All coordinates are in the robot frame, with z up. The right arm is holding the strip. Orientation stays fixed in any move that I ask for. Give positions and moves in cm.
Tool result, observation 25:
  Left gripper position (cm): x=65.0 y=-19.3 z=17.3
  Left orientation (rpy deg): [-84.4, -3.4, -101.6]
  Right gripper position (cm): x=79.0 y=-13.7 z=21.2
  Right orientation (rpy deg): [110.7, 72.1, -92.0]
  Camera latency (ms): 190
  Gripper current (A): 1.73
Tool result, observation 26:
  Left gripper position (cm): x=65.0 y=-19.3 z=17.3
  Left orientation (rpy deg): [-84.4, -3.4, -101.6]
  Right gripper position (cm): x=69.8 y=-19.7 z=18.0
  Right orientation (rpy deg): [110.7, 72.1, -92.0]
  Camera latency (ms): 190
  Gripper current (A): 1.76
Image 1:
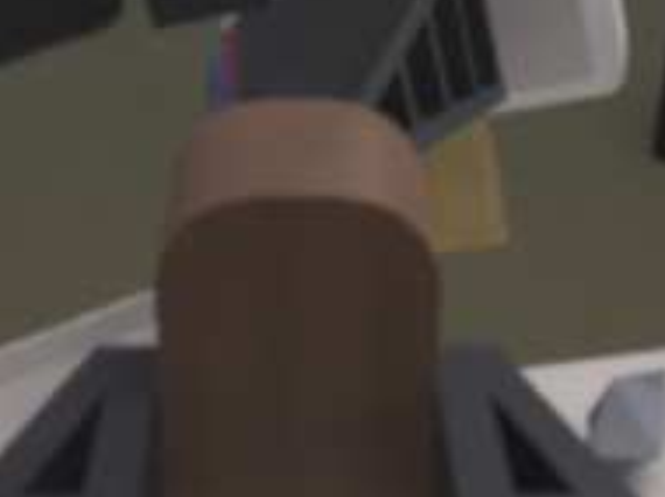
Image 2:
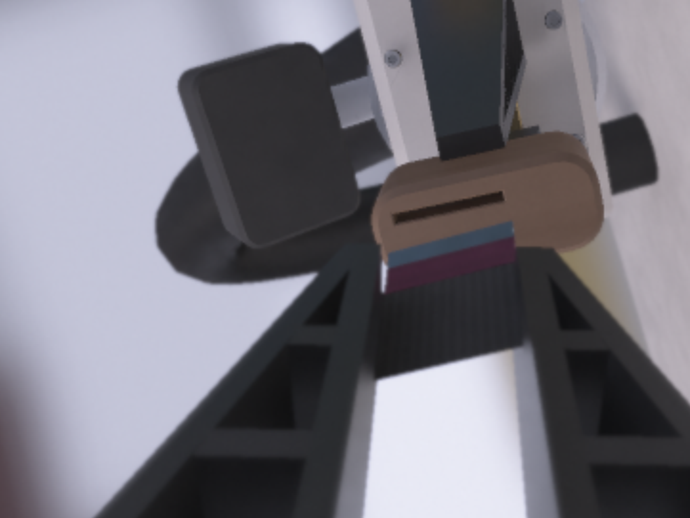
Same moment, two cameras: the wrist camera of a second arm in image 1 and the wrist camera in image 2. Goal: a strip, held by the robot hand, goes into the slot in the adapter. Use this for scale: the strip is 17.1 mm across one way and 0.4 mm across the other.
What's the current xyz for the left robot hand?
x=65.0 y=-19.3 z=17.3
